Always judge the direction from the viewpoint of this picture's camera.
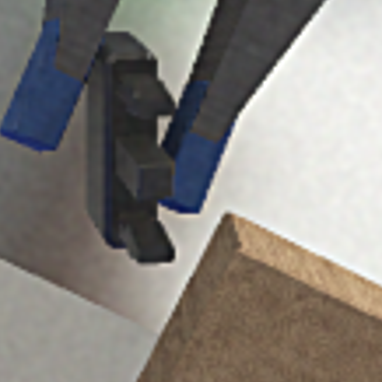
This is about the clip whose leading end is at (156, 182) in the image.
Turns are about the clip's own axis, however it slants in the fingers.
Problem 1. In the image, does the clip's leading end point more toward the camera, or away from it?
Toward

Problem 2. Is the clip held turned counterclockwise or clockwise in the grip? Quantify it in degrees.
Counterclockwise, 27.9 degrees

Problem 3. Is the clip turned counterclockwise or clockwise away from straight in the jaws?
Counterclockwise
